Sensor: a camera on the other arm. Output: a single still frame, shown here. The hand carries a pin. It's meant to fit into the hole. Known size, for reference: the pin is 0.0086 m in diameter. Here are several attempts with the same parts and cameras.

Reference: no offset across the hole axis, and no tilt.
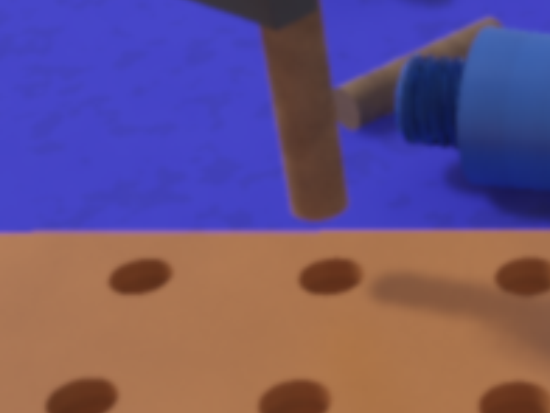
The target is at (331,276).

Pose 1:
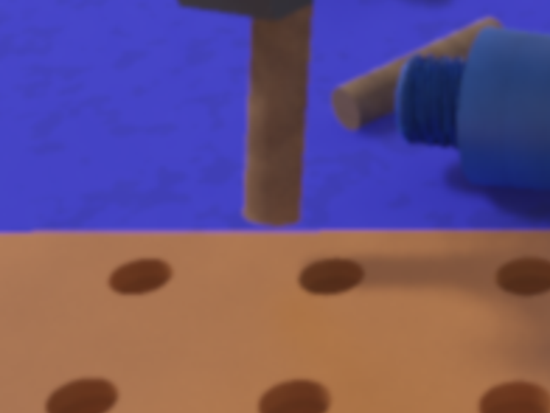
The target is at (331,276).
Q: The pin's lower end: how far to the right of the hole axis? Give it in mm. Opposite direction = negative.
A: -7.2

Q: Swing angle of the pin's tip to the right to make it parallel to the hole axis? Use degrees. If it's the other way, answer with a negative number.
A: 13

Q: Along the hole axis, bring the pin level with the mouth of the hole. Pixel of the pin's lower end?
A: (281,264)

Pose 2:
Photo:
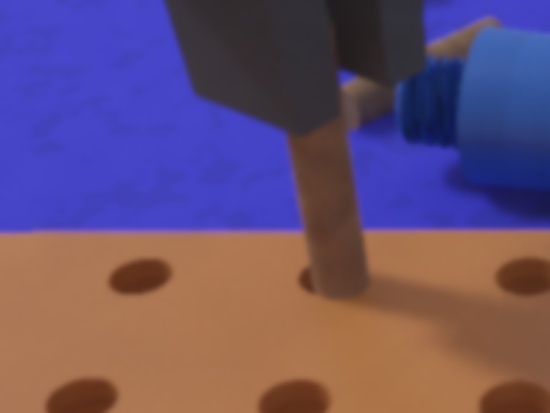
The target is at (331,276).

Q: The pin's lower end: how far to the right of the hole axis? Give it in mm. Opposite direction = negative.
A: 1.5

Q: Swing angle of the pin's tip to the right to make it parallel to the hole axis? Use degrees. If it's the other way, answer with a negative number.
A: -1

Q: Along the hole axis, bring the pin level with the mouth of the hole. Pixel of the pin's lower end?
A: (342,285)

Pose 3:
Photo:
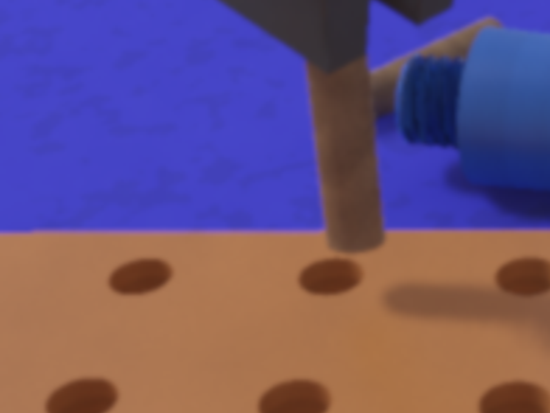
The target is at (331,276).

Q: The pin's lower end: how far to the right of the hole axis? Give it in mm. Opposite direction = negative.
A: 4.4

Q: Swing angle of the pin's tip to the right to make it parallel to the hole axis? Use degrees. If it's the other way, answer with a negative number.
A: 2

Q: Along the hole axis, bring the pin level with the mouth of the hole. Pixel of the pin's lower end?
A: (363,291)

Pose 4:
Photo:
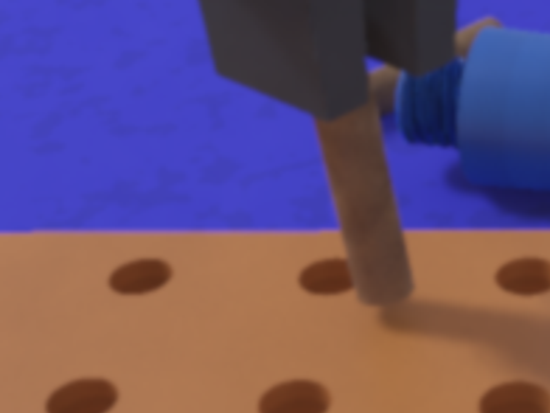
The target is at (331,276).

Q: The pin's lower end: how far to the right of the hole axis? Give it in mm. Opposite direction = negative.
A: 7.7

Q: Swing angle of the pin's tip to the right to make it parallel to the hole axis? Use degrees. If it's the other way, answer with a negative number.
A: -5

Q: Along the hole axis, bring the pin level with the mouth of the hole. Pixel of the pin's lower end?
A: (388,312)

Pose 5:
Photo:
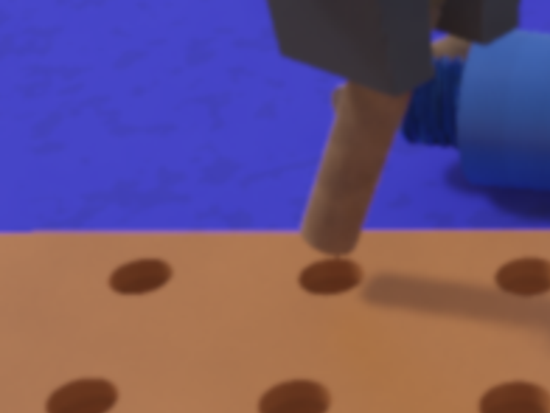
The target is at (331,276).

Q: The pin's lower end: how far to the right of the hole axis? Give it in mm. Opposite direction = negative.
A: 0.6

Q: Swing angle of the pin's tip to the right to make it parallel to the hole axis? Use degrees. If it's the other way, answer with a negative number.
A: 22

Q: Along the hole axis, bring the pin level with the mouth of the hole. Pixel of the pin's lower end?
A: (335,280)

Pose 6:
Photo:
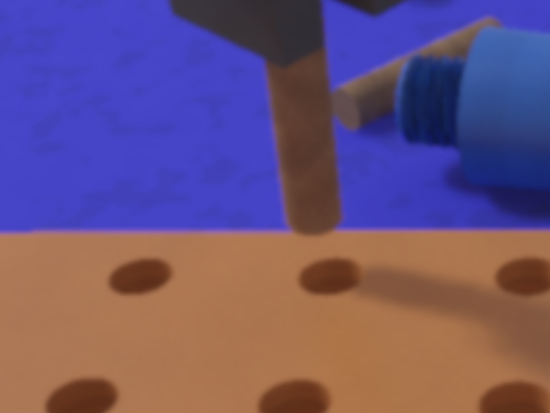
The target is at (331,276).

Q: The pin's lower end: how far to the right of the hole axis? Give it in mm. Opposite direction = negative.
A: -1.1

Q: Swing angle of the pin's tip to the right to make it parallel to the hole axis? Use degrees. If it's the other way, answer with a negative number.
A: 2

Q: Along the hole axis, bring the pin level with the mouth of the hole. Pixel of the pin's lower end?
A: (323,272)

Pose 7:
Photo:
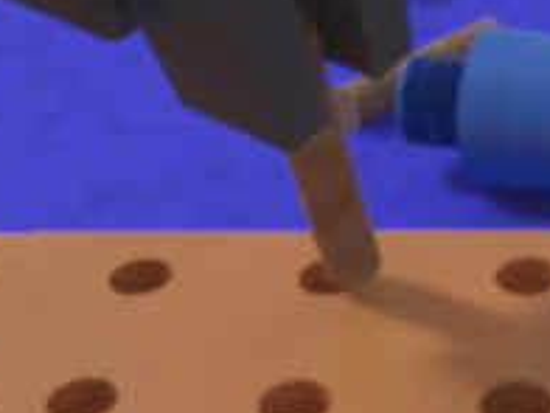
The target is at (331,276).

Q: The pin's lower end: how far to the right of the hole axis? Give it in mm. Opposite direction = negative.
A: 3.5

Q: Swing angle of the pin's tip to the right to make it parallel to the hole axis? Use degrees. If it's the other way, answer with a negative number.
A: -7

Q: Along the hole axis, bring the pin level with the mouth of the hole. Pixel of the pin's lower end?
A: (356,287)
